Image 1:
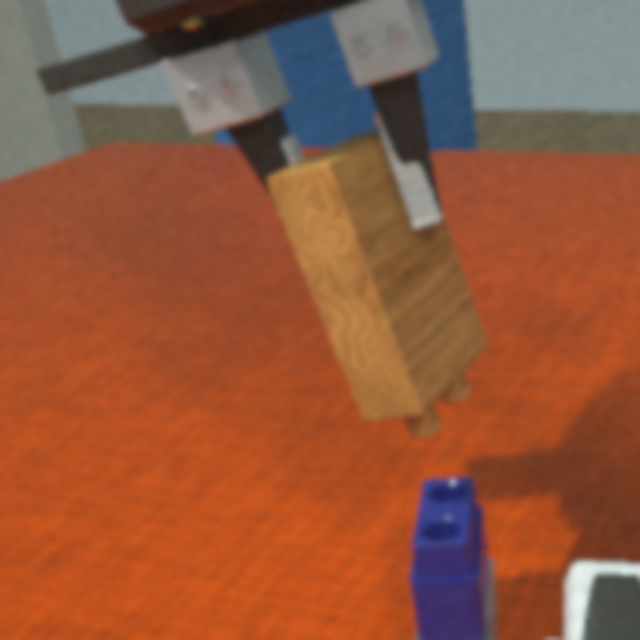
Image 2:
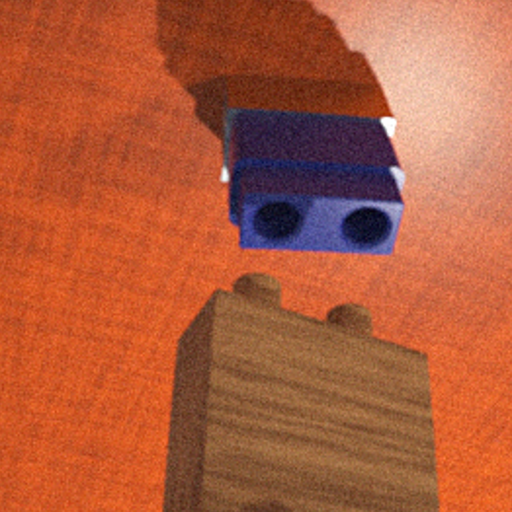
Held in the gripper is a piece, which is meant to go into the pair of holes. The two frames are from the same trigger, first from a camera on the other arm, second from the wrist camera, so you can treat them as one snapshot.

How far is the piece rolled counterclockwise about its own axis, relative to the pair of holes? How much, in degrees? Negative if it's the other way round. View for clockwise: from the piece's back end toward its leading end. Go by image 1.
-20.9

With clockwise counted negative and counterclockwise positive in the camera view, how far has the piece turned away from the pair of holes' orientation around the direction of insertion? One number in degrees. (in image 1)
-20.9°

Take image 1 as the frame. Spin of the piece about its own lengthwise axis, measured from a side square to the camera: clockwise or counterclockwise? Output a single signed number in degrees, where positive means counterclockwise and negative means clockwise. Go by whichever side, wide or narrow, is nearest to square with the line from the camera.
-33.6

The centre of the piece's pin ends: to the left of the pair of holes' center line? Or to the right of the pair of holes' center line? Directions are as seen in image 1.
Right

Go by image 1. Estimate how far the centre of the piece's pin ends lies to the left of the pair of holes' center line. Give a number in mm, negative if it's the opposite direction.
-2.5

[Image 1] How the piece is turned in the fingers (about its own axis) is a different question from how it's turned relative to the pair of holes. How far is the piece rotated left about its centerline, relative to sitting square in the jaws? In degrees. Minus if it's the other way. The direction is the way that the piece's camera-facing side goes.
20.9

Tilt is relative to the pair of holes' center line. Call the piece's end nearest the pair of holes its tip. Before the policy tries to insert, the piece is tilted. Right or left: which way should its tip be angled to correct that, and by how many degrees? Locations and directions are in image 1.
Left, 12.5 degrees

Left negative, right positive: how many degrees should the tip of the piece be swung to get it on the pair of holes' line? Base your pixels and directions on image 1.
-12.5°

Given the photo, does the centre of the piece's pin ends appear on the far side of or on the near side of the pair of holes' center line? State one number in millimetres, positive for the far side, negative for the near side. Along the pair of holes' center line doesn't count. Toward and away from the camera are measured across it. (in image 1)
6.1

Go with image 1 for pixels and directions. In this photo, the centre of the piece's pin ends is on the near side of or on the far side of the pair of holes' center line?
Far side

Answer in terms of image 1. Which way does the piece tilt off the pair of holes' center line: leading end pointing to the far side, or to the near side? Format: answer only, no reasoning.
Near side

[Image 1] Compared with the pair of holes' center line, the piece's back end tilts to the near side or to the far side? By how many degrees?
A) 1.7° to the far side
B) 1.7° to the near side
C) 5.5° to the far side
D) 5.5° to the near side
C
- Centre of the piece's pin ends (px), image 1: (441, 414)
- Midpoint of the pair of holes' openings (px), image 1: (444, 508)
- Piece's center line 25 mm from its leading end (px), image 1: (411, 332)
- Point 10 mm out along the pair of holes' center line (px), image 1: (440, 478)
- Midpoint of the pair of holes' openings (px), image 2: (321, 225)
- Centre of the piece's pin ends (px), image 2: (304, 300)
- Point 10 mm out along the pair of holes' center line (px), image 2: (326, 254)
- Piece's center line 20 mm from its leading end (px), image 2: (303, 393)
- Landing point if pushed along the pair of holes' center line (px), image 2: (292, 218)
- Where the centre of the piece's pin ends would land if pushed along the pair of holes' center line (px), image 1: (451, 496)

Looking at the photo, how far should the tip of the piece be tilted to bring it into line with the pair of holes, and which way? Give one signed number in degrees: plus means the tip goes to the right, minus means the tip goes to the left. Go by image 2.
-6.9°

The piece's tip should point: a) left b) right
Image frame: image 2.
a
